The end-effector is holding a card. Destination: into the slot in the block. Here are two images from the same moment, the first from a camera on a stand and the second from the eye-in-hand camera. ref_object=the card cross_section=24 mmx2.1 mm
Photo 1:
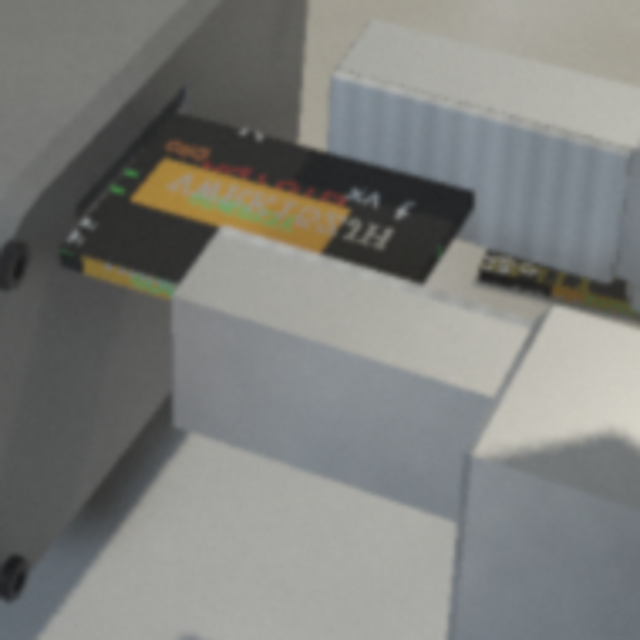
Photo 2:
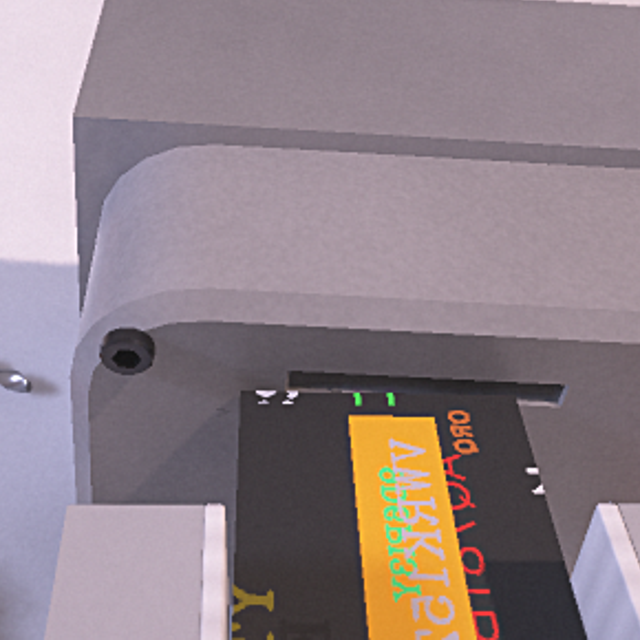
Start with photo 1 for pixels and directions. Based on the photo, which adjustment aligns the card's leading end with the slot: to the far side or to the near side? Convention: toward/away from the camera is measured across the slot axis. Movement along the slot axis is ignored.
Far side

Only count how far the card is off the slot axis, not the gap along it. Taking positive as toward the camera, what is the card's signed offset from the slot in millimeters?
+3 mm

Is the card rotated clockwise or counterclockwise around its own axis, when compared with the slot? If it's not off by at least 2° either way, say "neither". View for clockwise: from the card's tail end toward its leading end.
Counterclockwise

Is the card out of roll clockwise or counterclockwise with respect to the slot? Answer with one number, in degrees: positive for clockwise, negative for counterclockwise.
-5

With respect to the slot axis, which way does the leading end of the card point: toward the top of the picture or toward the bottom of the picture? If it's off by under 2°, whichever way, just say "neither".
neither

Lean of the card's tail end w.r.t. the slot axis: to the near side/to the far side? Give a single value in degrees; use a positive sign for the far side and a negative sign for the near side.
-3

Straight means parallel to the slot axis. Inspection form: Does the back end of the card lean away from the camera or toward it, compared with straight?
The back end leans 3° toward the camera.
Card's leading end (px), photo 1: (118, 186)
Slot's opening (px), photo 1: (134, 153)
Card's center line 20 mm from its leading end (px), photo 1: (306, 239)
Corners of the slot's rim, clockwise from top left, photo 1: (187, 85), (186, 105), (77, 227), (77, 205)
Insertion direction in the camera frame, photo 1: [-0.88, -0.26, 0.41]
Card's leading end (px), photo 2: (375, 399)
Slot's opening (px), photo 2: (426, 389)
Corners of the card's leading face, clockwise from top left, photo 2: (240, 388), (515, 393), (511, 410), (240, 405)
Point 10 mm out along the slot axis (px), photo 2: (448, 492)
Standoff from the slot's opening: 1 mm
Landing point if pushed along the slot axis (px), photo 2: (375, 394)
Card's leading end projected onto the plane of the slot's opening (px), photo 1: (114, 184)
